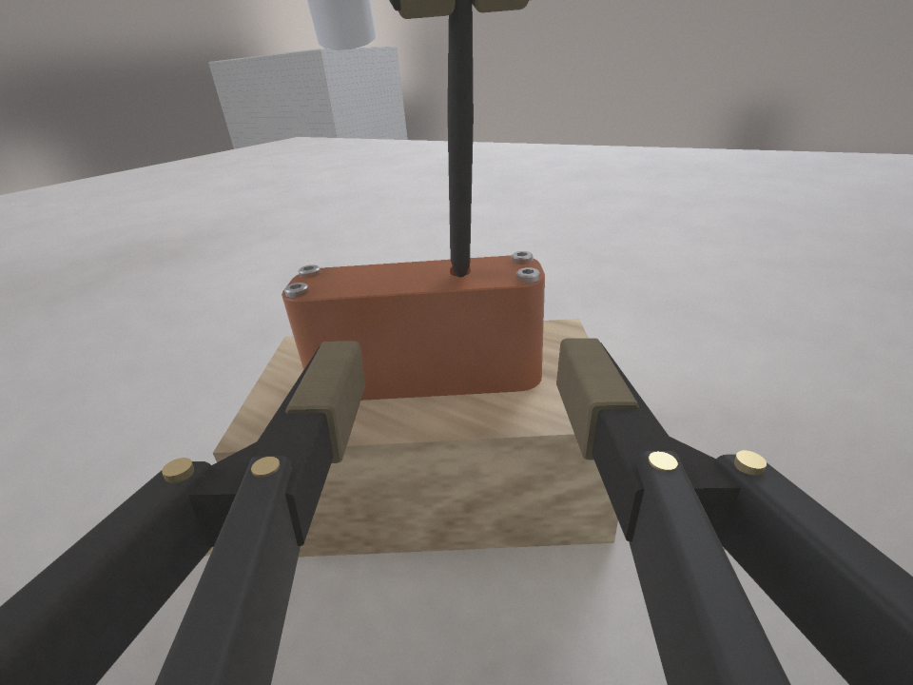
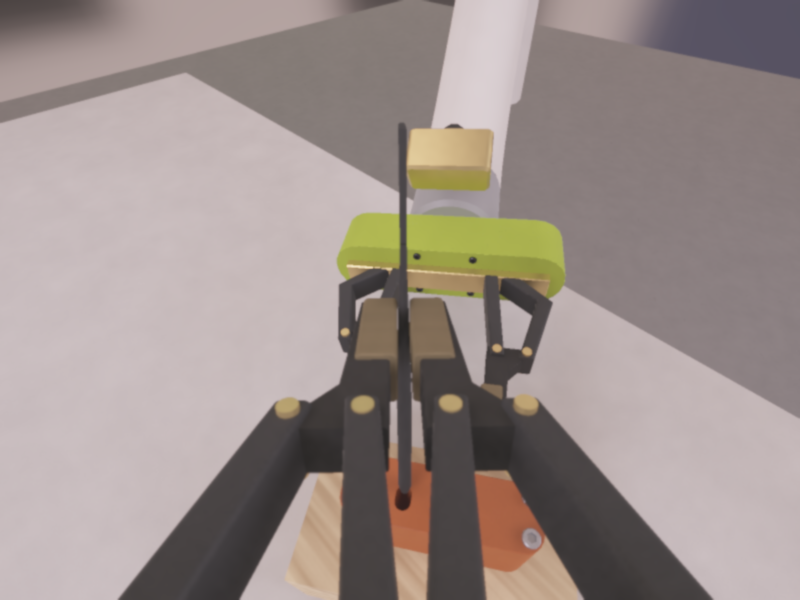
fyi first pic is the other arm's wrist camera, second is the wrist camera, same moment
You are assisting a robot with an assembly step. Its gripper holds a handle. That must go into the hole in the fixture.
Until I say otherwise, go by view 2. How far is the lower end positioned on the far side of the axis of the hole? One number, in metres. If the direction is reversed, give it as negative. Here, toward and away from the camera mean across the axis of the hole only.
0.0034
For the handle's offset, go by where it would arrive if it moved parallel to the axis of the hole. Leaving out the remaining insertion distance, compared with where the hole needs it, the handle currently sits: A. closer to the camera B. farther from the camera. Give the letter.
B
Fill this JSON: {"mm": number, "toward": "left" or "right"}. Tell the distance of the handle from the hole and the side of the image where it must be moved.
{"mm": 0.8, "toward": "left"}
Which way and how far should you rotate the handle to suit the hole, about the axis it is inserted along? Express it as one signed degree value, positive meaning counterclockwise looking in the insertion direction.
-12°
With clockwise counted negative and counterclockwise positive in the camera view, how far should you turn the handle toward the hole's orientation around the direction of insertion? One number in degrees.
-12°
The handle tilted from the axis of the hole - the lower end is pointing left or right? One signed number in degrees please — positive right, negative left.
-1
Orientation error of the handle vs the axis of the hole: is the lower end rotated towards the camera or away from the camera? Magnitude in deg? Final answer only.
20° towards
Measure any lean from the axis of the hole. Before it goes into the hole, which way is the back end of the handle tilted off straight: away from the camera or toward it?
The back end is tilted 20° away from the camera.
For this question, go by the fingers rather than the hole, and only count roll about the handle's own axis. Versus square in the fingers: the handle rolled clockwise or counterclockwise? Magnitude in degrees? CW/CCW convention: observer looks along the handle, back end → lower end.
0°
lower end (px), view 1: (460, 271)
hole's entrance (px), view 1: (460, 270)
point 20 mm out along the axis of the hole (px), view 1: (455, 206)
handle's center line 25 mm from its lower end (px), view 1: (460, 201)
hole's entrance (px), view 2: (403, 498)
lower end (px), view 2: (404, 488)
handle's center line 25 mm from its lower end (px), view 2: (404, 443)
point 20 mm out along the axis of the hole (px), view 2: (402, 481)
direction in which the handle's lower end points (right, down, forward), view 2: [0.01, 0.89, 0.46]
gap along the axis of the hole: 0.0009 m
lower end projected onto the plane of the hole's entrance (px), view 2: (404, 489)
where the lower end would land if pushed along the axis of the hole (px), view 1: (460, 274)
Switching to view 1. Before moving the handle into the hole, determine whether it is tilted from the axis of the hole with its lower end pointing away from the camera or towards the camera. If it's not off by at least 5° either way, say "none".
away
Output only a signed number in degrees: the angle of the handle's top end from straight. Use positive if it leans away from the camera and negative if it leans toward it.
-20
